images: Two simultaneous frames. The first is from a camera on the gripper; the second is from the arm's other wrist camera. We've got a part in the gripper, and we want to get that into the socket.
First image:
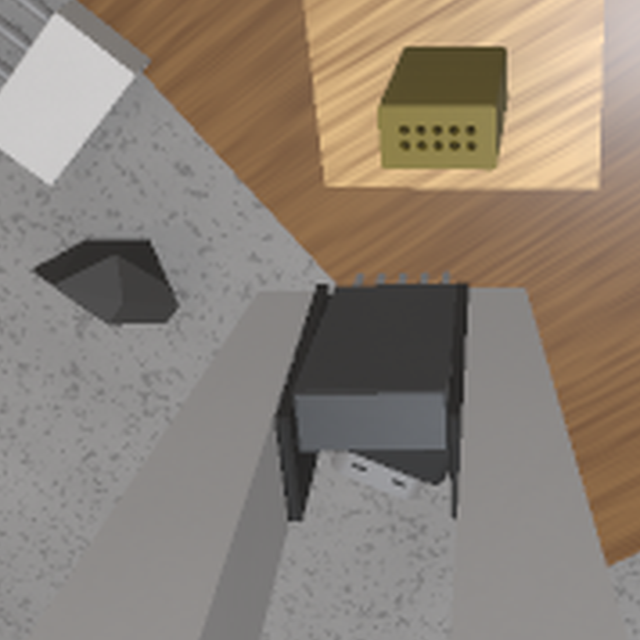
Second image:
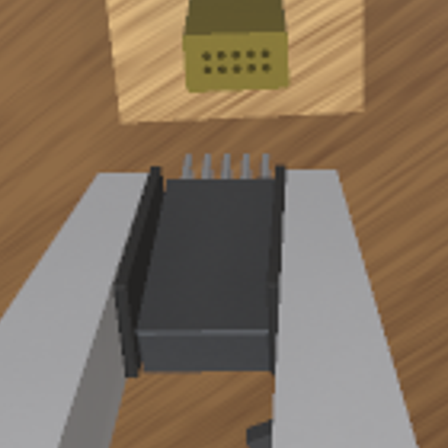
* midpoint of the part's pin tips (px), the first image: (403, 286)
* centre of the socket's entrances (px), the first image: (437, 138)
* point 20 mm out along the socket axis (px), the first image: (421, 195)
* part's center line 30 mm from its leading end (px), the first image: (376, 400)
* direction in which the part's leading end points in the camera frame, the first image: [0.00, -0.36, 0.93]
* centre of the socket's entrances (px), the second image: (236, 62)
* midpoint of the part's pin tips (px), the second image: (227, 164)
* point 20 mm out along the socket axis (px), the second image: (235, 104)
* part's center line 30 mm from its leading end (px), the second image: (208, 324)
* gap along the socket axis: 43.4 mm
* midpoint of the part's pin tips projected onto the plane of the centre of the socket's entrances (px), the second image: (231, 59)
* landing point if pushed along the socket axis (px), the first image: (443, 141)
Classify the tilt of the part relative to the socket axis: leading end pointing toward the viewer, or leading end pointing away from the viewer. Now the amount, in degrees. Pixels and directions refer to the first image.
away, 10.6°
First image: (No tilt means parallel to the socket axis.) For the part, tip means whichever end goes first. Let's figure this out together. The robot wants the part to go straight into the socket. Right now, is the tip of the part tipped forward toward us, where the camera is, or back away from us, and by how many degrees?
Back away from us, 10.6 degrees.
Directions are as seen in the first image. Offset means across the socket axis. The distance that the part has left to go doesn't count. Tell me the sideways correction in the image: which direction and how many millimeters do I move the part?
Left, 1.0 mm
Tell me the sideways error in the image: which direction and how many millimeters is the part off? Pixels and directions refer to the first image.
Right, 1.0 mm
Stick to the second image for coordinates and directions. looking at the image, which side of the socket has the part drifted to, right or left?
left
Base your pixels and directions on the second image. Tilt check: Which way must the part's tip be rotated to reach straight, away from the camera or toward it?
The tip must be rotated 10.2° away from the camera.
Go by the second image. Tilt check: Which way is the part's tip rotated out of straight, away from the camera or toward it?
The tip is rotated 10.2° toward the camera.
